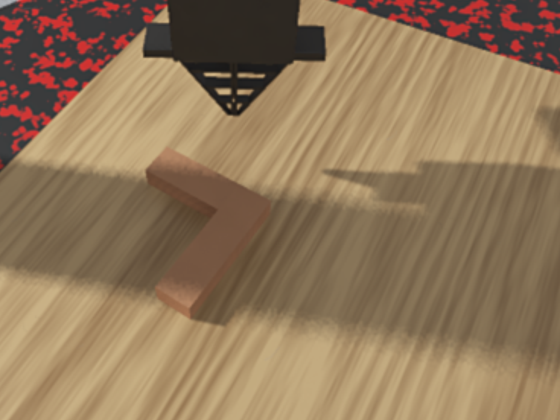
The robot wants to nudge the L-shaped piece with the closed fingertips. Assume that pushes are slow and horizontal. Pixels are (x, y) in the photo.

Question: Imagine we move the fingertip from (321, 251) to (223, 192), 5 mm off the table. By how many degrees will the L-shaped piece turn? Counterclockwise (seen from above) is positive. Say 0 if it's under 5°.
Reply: 33
